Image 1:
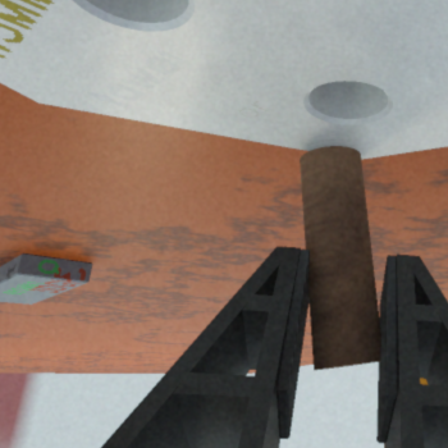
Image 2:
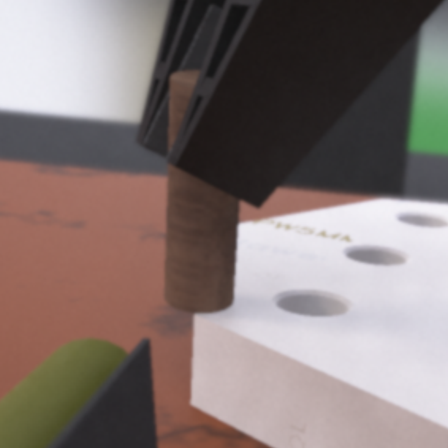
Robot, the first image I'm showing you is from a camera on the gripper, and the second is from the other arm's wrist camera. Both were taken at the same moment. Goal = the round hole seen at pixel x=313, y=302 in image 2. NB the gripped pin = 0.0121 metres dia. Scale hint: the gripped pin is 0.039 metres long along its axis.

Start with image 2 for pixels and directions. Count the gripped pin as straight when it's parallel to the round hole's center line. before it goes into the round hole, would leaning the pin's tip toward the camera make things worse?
no

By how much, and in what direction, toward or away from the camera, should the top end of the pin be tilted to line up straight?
7° away from the camera

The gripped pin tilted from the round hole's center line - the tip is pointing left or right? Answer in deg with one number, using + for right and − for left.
-1

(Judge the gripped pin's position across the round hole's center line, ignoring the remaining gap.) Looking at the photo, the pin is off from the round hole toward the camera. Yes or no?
Yes
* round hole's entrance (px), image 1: [348, 104]
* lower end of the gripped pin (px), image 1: [330, 158]
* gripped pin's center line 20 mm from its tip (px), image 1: [339, 258]
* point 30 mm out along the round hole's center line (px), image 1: [344, 288]
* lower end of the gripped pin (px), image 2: [199, 298]
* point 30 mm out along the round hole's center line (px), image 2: [326, 138]
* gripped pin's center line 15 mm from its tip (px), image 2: [202, 218]
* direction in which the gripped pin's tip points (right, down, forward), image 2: [-0.13, 0.88, 0.46]
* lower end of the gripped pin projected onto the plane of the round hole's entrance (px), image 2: [199, 302]
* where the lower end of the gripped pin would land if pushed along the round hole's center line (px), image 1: [330, 154]

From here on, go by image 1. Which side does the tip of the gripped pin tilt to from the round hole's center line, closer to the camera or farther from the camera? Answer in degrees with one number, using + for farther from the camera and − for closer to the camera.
-1
